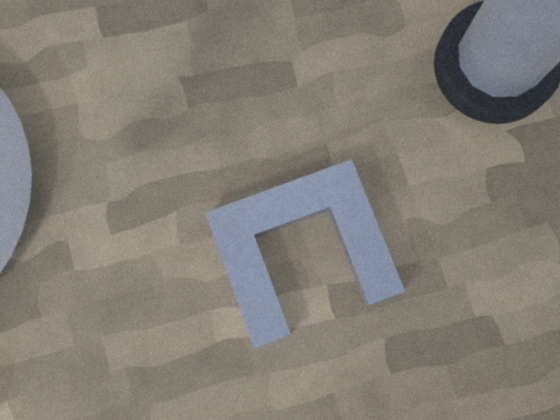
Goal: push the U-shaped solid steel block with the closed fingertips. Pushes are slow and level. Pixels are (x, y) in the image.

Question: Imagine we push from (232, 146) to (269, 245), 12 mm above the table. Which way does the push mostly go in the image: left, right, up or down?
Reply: down

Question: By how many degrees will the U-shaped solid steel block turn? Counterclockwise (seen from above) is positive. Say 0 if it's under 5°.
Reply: 24
